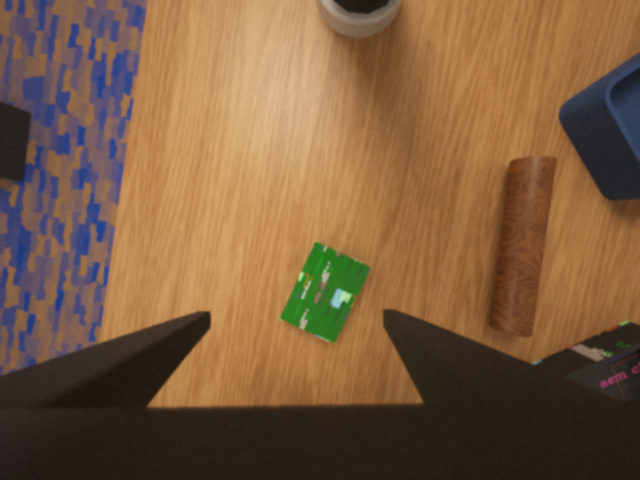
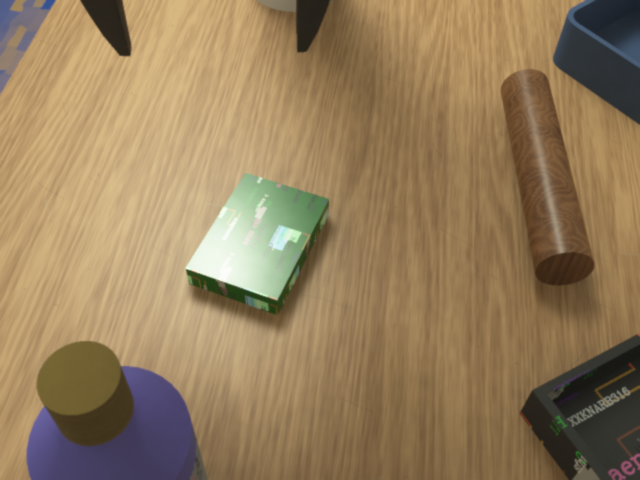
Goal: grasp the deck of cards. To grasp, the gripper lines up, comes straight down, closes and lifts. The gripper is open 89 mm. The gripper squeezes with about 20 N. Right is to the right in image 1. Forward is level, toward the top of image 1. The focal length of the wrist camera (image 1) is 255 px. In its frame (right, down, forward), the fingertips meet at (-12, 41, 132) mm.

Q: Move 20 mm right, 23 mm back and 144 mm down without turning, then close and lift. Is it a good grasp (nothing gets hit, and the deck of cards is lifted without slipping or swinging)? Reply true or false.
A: true
